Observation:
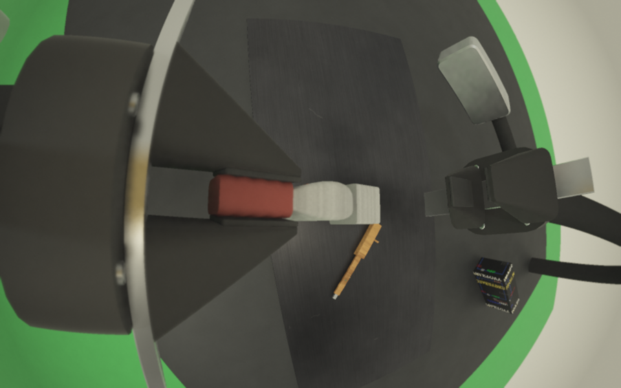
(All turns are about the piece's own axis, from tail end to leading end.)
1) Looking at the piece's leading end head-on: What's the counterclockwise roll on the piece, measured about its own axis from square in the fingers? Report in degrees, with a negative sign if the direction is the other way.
-6
